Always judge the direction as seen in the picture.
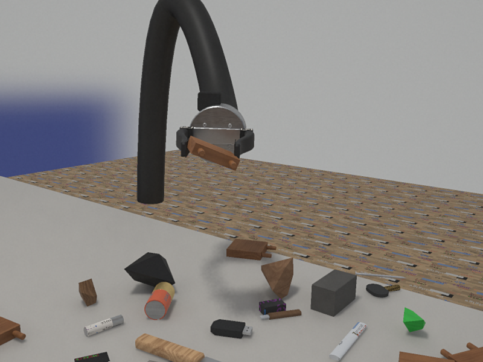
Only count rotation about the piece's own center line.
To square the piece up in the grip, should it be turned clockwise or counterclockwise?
Counterclockwise
